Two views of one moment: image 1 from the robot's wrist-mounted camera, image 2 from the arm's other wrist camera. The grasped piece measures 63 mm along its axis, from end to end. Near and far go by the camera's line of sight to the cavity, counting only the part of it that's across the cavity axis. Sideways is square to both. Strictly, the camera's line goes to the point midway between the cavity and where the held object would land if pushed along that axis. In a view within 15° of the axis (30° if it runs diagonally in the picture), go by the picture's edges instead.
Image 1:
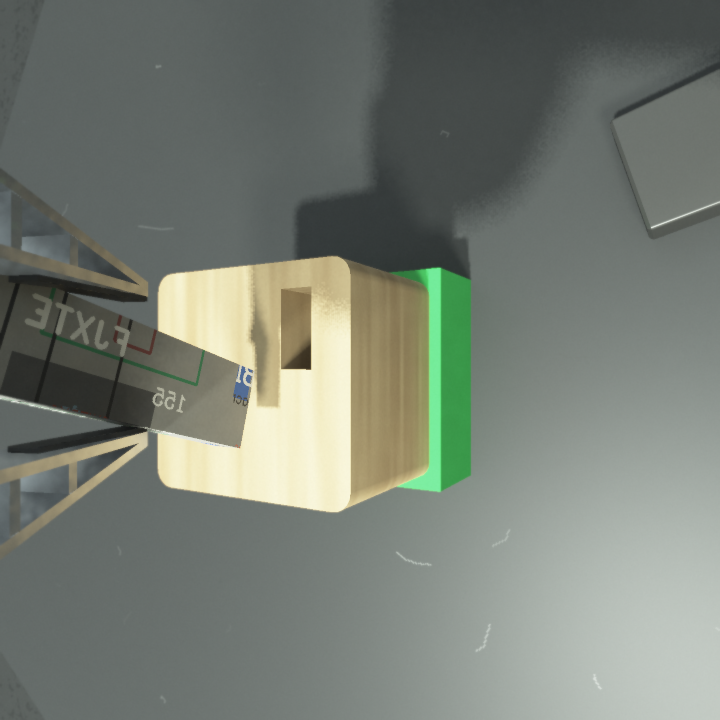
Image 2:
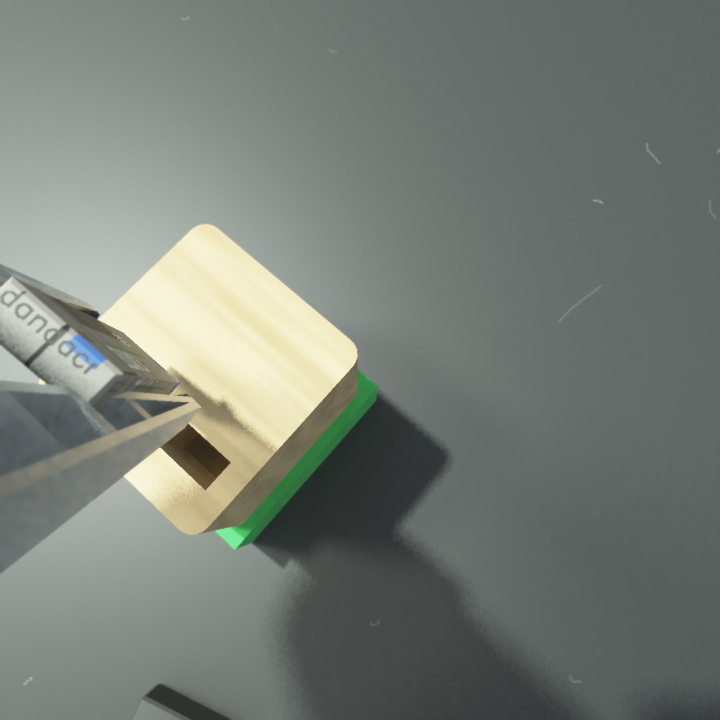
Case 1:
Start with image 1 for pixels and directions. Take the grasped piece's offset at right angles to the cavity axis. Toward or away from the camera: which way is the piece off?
Away from the camera
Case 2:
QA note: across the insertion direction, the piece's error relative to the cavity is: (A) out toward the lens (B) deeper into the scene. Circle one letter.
B
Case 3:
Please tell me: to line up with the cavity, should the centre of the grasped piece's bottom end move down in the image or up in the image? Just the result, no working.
Up
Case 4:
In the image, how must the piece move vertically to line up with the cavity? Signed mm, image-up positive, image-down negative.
+17.8 mm
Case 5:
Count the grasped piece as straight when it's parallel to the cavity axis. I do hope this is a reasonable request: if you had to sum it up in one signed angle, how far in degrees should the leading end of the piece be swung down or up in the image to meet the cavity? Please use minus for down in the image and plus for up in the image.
+15.8°
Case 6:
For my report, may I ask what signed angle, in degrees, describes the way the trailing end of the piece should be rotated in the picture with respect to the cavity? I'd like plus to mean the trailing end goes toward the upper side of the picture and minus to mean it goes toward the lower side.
-15.8°
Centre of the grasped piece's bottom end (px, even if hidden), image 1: [237, 409]
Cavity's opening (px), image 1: [296, 328]
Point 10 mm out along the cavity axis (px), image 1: [268, 326]
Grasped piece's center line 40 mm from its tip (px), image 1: [71, 356]
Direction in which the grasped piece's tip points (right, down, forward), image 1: [0.47, 0.28, 0.84]
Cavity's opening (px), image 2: [190, 450]
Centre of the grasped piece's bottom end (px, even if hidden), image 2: [142, 368]
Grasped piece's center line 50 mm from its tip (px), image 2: [77, 353]
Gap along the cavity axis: 11.5 mm
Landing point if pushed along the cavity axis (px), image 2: [159, 379]
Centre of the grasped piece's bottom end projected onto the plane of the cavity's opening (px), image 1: [271, 405]
